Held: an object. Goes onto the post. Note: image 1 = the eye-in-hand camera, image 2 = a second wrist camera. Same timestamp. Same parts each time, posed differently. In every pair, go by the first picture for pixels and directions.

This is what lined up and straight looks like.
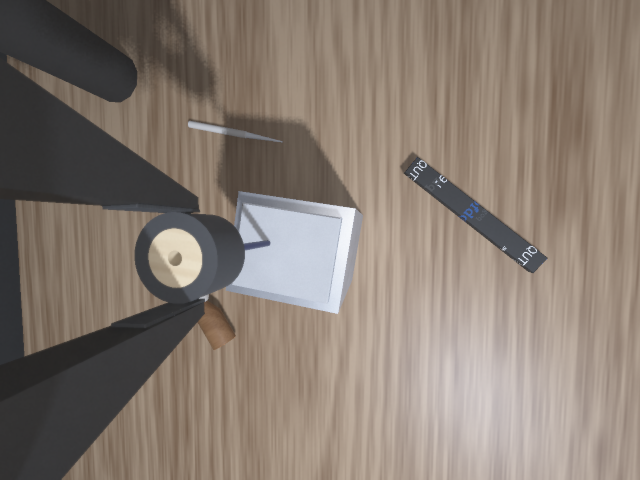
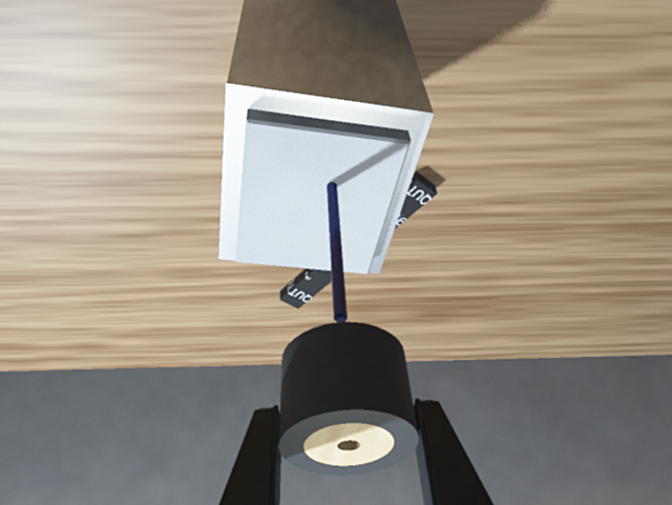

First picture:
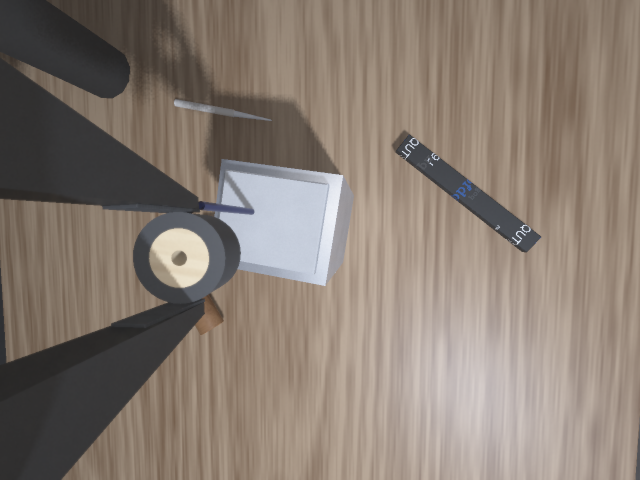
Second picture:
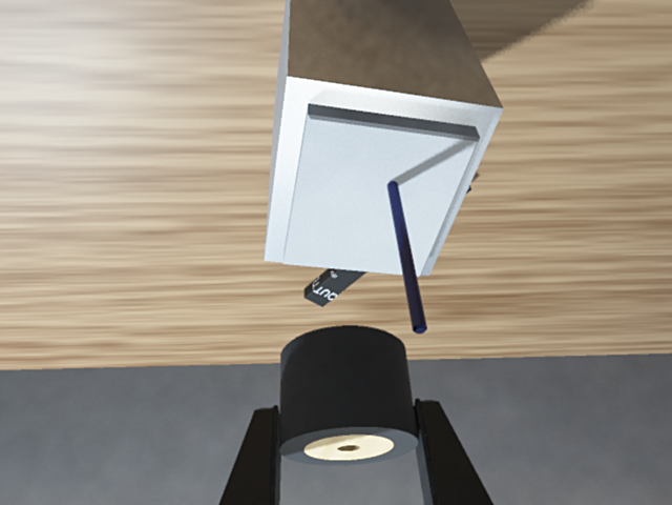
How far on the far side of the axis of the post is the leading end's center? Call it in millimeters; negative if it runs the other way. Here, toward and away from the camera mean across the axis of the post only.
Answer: -3
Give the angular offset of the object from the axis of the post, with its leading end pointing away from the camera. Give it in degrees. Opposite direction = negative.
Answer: 10
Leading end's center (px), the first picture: (203, 252)
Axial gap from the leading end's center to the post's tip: 3 mm

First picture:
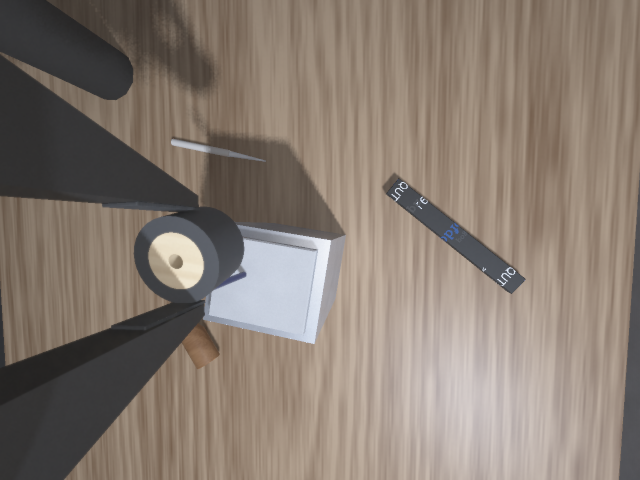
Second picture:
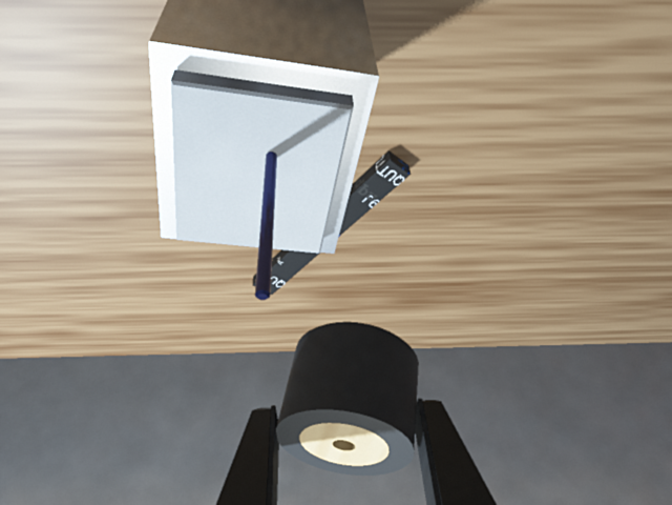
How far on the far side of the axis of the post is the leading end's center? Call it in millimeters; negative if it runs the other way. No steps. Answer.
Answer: -18
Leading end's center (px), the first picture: (208, 244)
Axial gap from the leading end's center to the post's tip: 9 mm

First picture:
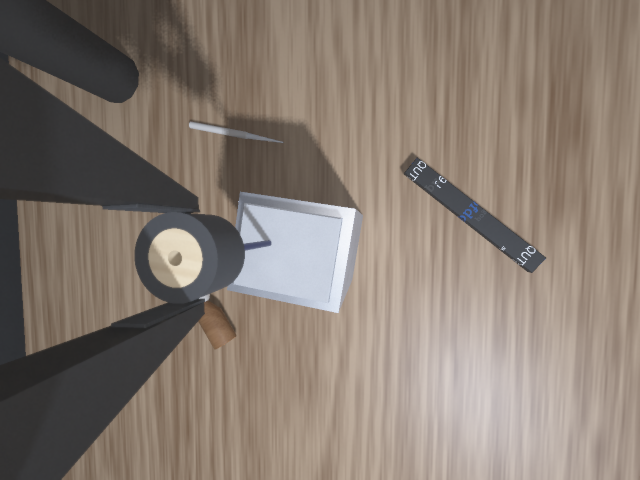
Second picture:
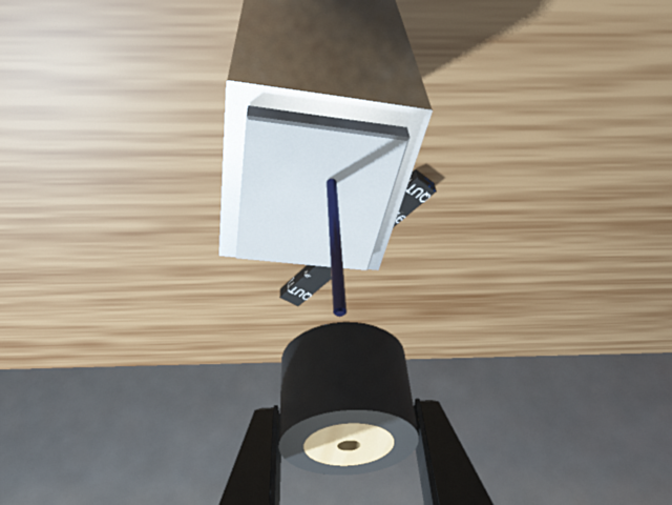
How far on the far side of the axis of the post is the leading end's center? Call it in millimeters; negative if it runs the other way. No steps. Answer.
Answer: 0
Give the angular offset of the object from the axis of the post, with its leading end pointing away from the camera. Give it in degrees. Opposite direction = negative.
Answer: 0
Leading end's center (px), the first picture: (210, 252)
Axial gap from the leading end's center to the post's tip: 13 mm

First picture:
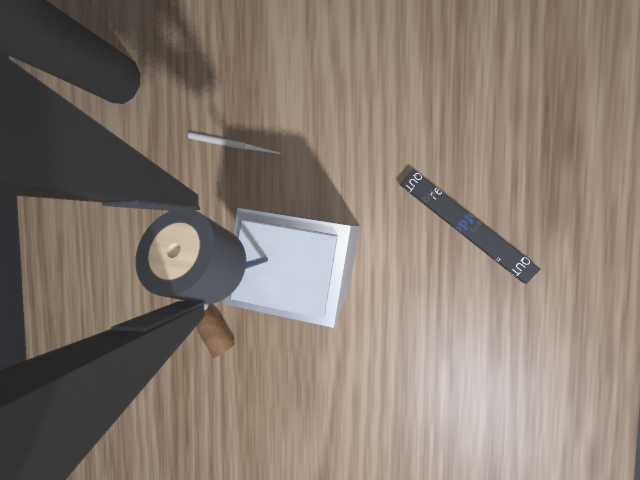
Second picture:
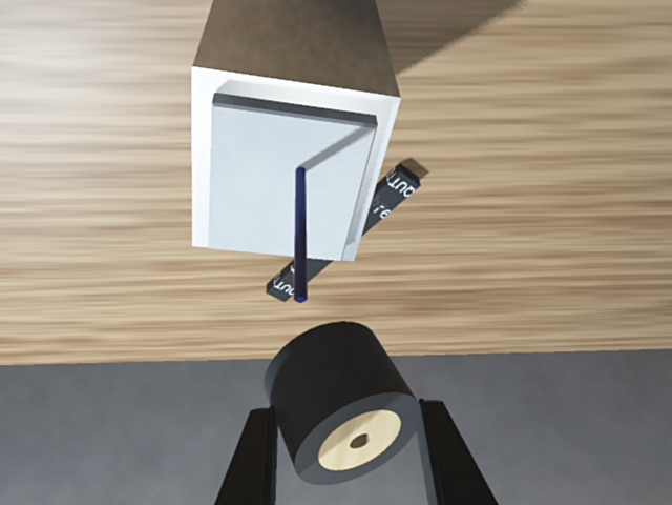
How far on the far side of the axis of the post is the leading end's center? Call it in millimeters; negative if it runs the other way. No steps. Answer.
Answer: -6
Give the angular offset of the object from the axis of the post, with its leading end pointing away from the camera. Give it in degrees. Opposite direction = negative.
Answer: 0
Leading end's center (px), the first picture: (212, 266)
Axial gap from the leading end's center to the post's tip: 17 mm
